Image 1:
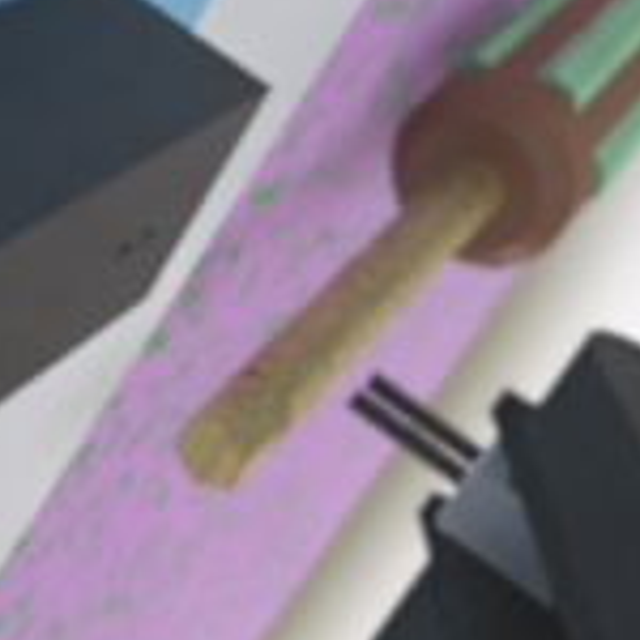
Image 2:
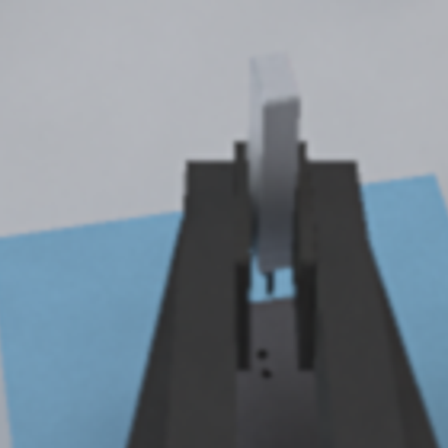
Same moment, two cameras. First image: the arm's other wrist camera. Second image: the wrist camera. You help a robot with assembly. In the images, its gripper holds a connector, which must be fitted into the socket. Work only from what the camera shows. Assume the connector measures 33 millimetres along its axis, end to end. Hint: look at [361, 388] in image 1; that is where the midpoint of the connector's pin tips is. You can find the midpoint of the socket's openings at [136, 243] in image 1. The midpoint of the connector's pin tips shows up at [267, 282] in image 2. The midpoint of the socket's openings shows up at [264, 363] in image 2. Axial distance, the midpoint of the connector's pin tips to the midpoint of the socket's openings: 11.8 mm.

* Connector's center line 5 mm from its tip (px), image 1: [451, 454]
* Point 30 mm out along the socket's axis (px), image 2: [270, 197]
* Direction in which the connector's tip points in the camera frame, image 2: [0.00, 0.63, 0.77]
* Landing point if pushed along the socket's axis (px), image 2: [265, 343]
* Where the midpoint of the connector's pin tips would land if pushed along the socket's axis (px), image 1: [153, 238]
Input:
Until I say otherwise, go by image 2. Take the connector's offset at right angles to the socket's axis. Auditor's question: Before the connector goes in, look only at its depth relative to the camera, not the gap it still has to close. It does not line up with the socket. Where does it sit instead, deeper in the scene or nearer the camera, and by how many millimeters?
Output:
Deeper in the scene, 3 mm
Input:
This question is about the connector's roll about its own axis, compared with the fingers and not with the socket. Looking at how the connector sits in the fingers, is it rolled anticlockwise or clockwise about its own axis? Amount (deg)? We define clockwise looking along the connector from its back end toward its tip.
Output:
Hard to tell from this view: probably between 11° clockwise and 18° anticlockwise. A closer look or another angle would help.
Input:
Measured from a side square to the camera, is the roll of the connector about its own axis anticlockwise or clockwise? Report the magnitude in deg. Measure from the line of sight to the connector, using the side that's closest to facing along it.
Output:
Can't tell exactly from this view: somewhere between 2° clockwise and 26° anticlockwise. I'd look again from closer, or from another side.
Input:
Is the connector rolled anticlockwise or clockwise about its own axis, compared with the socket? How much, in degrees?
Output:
Unclear from this view: somewhere between 8° clockwise and 21° anticlockwise. A closer look or another angle would help.
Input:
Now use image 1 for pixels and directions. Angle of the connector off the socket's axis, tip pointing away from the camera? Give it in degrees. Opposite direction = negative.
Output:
0
